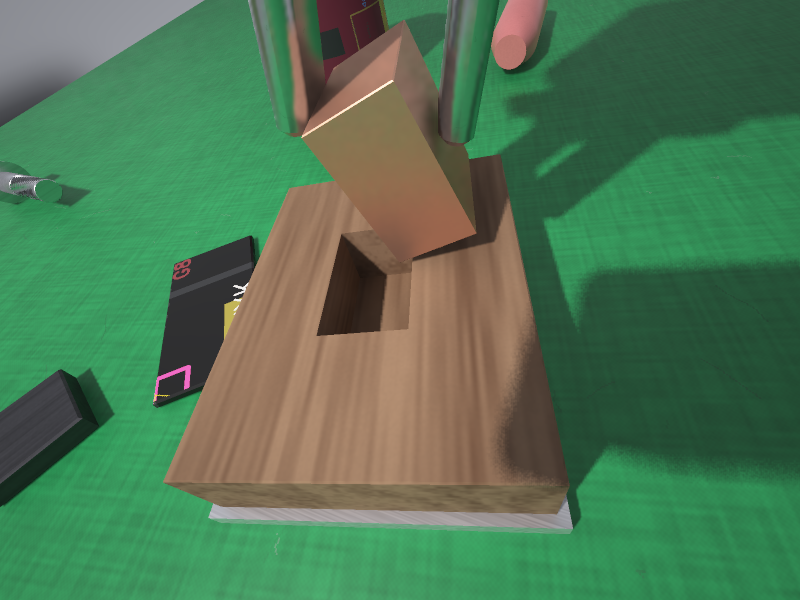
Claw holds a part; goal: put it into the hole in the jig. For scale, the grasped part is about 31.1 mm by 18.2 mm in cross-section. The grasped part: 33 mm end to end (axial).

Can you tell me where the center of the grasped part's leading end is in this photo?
(436, 205)

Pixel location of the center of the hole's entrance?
(370, 274)

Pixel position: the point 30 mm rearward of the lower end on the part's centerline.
(366, 88)

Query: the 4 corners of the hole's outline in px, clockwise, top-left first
(341, 233), (414, 224), (408, 329), (316, 336)

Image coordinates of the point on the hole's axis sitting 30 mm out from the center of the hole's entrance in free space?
(322, 152)

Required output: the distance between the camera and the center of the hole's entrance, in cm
8.7 cm

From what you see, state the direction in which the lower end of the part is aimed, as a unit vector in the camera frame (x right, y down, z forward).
[0.51, 0.58, 0.64]

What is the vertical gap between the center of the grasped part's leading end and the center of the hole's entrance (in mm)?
4 mm

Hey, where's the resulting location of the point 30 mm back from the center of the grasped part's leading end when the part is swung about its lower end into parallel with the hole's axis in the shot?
(413, 69)

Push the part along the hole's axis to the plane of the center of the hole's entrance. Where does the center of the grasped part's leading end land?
(438, 218)

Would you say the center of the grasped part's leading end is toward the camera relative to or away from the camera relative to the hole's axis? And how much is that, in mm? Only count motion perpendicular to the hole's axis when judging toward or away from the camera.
away, 13 mm

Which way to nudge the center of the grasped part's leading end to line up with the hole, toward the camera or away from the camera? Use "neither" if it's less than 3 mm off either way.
toward

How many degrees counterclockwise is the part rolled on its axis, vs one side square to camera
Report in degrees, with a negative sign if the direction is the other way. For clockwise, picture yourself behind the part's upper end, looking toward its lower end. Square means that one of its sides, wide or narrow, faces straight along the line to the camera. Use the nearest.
-18

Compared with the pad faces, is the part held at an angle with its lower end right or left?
right

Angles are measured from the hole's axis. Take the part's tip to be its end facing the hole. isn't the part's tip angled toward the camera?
yes

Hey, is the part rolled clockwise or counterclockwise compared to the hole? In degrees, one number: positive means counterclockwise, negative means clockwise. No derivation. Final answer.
0

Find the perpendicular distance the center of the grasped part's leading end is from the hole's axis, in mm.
23 mm
